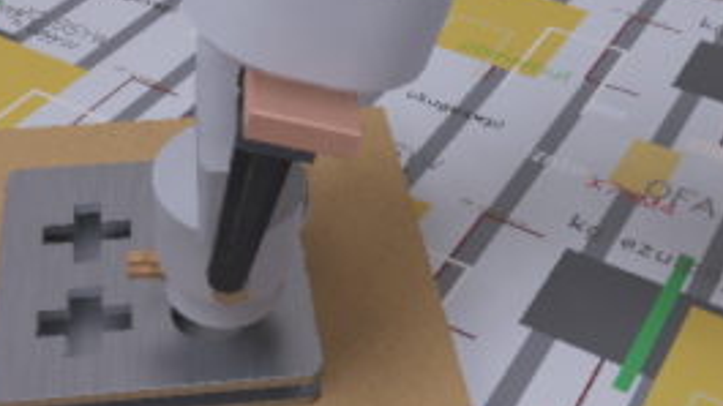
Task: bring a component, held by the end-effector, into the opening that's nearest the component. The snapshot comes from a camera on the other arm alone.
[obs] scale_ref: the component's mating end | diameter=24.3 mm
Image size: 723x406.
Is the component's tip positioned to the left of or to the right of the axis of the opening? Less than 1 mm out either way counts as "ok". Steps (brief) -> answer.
Tip at (222, 297), opening at (211, 310)
Gap along the axis ≈ 3.7 mm
Pushed straight in, it lands at (223, 306)
Its miss has a component of 11.9 px right
Scale that way ≈ 3.36 px/mm
Offset = 11.9 / 3.36 = 3.5 mm
Final answer: right
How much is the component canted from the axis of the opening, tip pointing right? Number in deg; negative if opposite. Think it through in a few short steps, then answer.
Tip at (222, 297)
50 mm back along its center line: (229, 184)
If it were straight, that would be at (212, 161)
The difference has a component of 14.2 px right
At about 3.92 px/mm, that's 14.2 / 3.92 = 3.6 mm
Its tail end leans asin(3.6 / 50) = 4° that way, so its tip points left
Final answer: -4
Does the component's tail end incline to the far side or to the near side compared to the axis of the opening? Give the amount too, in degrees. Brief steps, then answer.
If it were straight, the component would be seen about 45° from end-on
It's seen about 35° from end-on
Its tail end leans 45 - 35 = 10° to the near side, so its tip points to the far side
Final answer: 10° to the near side
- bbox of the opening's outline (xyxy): [170, 281, 253, 340]
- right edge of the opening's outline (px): (252, 307)
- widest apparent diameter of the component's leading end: 78 px
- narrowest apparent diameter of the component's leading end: 63 px
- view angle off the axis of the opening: 44°
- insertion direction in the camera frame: [-0.02, 0.65, 0.76]
